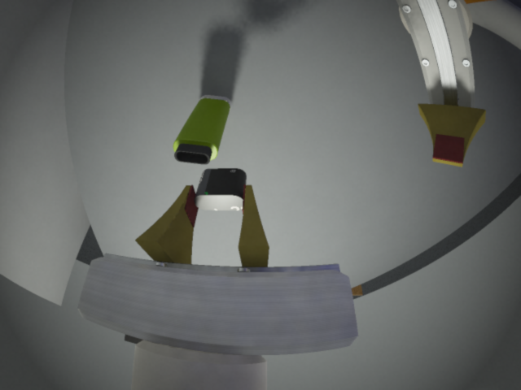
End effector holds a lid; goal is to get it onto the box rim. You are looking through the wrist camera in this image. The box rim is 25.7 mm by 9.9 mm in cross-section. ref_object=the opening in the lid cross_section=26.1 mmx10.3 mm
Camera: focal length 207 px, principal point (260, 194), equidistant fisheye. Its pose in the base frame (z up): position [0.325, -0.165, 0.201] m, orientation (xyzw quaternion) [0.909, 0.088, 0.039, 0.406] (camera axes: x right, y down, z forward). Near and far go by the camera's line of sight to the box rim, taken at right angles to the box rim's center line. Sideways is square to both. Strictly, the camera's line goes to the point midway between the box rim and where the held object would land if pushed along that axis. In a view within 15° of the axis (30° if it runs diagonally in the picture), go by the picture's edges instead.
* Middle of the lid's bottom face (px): (224, 175)
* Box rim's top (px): (191, 157)
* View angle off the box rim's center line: 41°
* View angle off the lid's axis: 43°
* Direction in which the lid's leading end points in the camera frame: [0.01, -0.74, 0.67]
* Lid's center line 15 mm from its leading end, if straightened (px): (220, 193)
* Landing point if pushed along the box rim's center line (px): (226, 163)

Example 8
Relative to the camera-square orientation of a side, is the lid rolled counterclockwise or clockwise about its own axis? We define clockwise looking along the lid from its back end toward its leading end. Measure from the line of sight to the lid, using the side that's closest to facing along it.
Counterclockwise

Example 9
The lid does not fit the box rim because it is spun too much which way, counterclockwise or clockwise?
counterclockwise

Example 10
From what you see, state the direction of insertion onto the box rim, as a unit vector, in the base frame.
[0.00, 0.00, -1.00]

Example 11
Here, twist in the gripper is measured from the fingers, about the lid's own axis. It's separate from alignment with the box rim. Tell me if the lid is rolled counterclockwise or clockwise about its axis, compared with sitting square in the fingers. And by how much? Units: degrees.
0°

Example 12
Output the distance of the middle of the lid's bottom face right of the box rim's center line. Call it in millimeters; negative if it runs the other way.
23.9

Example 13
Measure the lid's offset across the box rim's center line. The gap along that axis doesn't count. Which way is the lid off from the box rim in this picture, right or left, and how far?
Right, 23.9 mm

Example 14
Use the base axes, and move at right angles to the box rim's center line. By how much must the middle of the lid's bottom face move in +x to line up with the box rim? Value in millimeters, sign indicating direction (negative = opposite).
-24.2

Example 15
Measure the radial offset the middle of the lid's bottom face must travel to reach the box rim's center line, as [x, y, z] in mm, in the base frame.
[-24.2, 0.8, 0.0]
